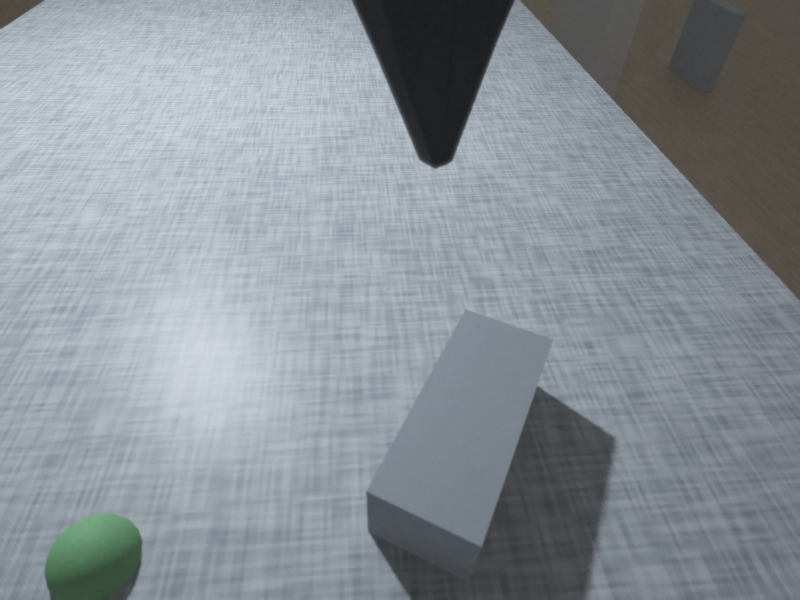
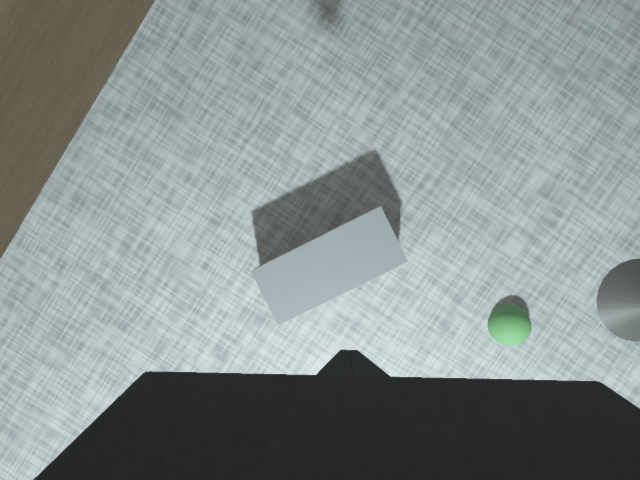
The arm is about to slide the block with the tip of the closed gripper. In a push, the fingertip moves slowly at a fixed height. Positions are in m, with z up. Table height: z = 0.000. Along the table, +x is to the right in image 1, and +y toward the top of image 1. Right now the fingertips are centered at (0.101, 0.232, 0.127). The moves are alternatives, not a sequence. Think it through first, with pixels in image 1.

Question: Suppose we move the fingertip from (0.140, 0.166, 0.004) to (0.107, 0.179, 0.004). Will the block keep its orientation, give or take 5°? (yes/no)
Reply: Center of mass: (466, 428)
Path: (531, 577) to (433, 539)
Looking along the push, its line passes 0.041 m left of the center of mass.
Pushing on the left turns it clockwise.
Answer: no

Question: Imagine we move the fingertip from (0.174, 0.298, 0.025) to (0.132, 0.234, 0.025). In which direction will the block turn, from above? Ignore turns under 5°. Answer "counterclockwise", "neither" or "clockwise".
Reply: Center of mass: (466, 428)
Path: (558, 282) to (490, 384)
The line of the push goes through the center of mass.
That leaves almost no lever to turn it.
Answer: neither
